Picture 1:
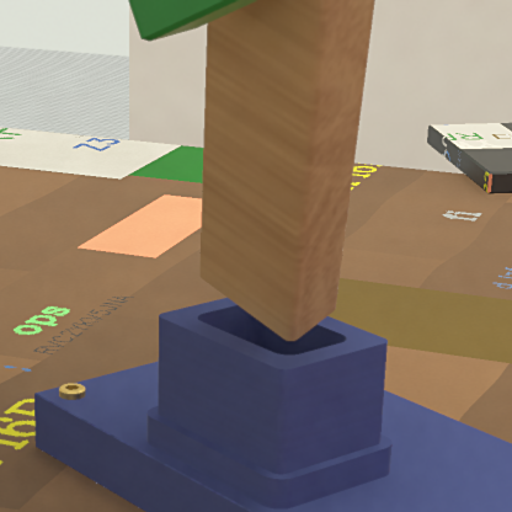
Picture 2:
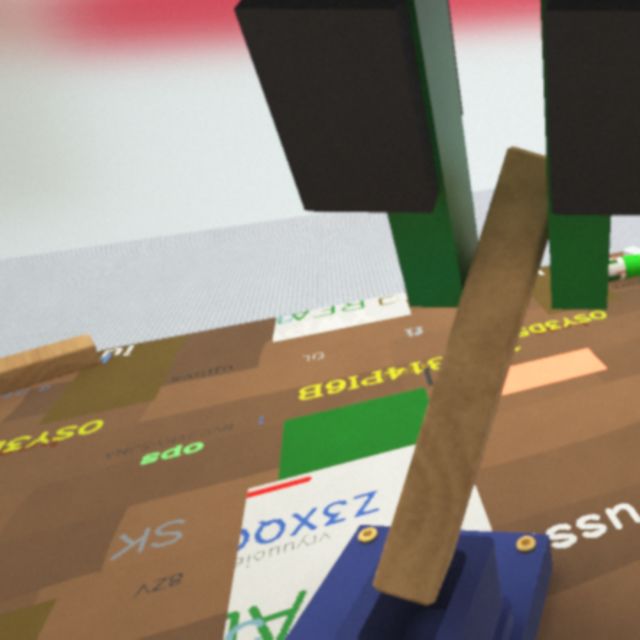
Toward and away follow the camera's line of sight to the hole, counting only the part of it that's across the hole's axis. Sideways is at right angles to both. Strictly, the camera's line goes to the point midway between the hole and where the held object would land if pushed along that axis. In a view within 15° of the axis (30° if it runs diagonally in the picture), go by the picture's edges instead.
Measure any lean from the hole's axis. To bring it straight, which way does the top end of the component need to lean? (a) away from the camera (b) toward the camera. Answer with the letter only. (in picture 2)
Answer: b

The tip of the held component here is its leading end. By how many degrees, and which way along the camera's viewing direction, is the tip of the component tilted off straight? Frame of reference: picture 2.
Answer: 12° toward the camera

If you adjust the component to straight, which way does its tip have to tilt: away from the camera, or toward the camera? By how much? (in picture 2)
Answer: Away from the camera, 12 degrees

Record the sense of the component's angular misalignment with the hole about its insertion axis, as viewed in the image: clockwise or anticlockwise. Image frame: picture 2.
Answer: anticlockwise

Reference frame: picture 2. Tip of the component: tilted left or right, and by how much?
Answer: Left by 27°

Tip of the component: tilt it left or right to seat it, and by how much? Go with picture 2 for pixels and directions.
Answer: Right by 27°

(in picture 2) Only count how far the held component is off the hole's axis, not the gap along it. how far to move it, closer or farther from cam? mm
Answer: farther, 1 mm

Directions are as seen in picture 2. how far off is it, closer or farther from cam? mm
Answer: closer, 1 mm
